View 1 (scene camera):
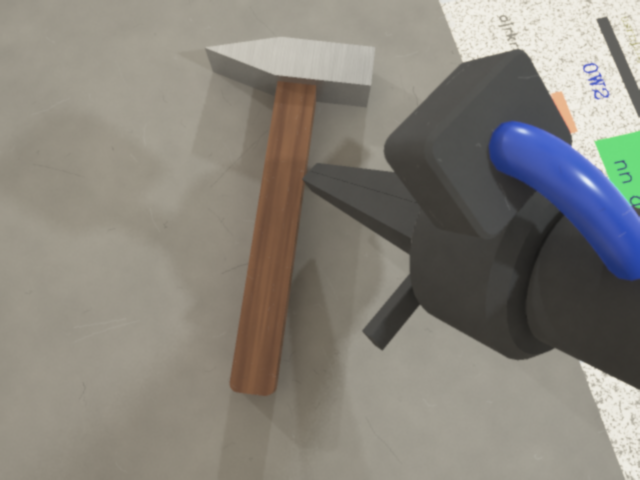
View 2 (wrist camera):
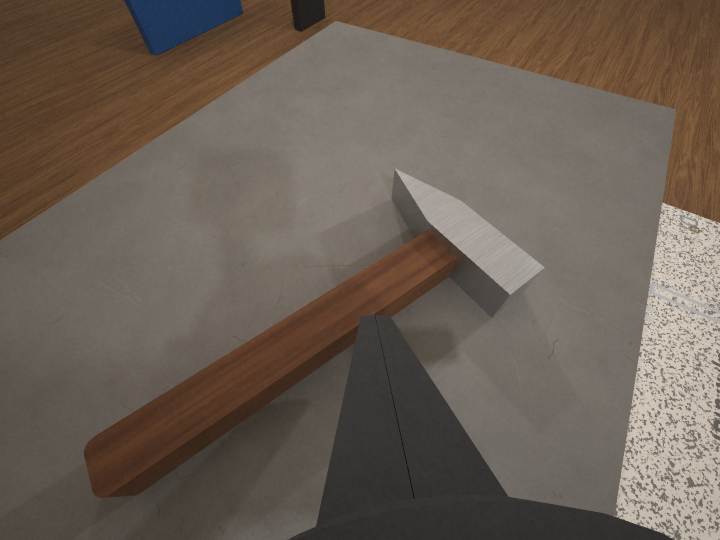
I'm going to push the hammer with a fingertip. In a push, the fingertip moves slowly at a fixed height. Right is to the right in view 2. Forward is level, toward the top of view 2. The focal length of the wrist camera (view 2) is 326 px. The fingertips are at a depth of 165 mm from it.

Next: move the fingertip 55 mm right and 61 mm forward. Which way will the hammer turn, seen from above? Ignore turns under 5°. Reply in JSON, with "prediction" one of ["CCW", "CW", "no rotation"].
{"prediction": "no rotation"}
